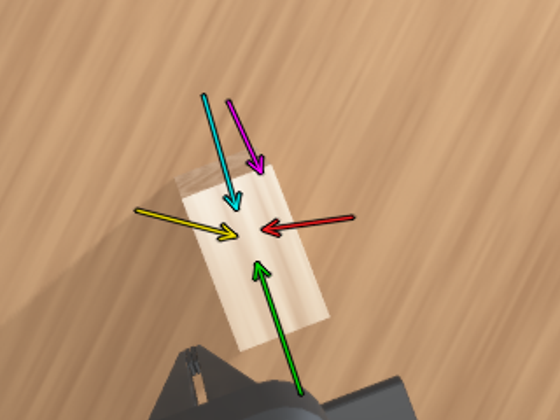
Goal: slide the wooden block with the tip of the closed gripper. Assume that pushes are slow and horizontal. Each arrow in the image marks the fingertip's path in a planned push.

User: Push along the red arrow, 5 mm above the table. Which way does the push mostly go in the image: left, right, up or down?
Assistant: left

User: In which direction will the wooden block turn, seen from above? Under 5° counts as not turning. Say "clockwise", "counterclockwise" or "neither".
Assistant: neither
